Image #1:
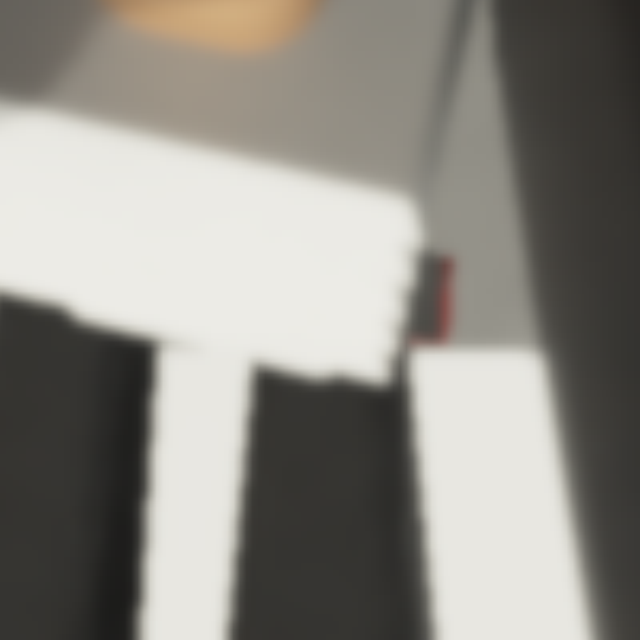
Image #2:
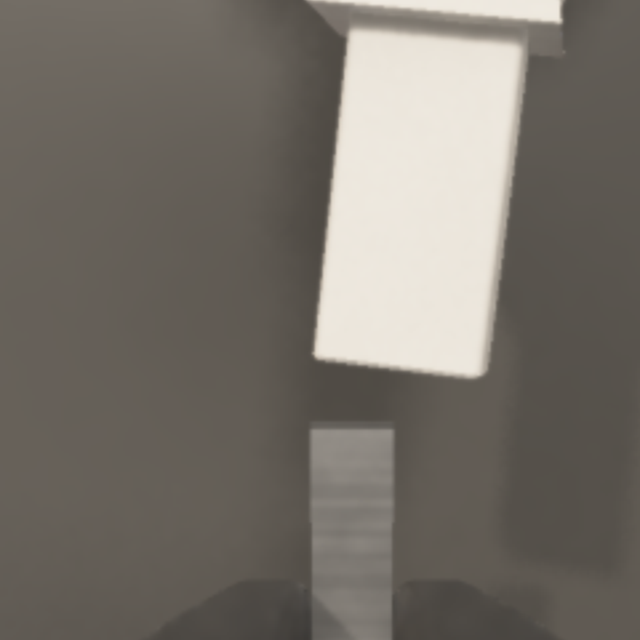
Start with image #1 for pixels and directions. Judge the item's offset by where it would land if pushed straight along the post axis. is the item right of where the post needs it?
yes
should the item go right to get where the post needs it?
no
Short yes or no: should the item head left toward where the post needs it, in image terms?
Yes
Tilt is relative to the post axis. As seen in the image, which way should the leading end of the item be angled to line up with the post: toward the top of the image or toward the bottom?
top
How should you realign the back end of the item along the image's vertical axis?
Tilt it down
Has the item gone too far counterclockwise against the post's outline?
No
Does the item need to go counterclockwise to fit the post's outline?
Yes
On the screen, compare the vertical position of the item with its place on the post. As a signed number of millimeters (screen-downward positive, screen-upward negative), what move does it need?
-1.7 mm
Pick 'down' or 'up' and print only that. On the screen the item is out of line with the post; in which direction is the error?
down
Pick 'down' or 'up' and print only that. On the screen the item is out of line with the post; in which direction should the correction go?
up
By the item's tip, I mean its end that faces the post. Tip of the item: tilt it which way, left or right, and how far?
7° to the right
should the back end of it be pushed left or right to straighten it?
left
